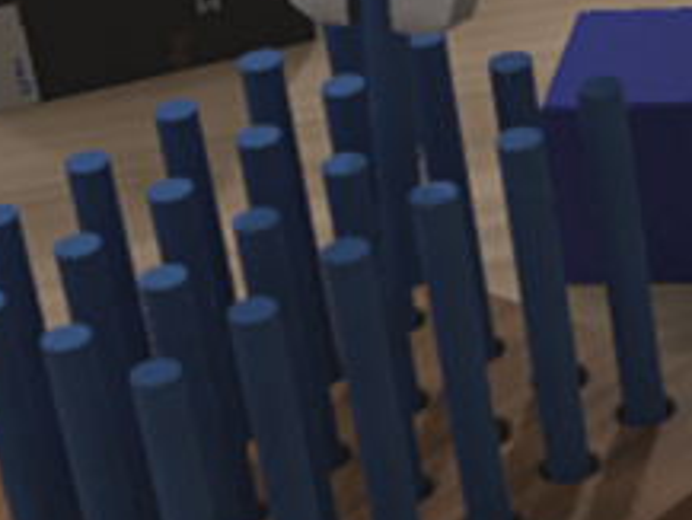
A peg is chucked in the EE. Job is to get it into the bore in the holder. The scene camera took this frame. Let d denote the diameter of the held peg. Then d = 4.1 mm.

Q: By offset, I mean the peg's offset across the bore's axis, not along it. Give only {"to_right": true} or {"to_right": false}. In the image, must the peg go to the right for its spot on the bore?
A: {"to_right": true}
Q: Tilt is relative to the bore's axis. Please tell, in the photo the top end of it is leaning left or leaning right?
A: right
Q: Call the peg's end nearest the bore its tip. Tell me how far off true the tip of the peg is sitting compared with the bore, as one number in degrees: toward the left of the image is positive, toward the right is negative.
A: 4°
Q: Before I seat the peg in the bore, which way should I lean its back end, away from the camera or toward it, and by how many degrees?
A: Away from the camera, by 2 degrees.
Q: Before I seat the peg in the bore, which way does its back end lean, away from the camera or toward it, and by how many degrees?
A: Toward the camera, by 2 degrees.
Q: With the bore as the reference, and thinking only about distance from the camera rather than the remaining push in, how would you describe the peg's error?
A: Further from the camera than the target
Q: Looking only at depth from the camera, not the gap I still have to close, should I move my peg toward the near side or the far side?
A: Toward the near side.
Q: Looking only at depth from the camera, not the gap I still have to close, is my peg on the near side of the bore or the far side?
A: It's on the far side.
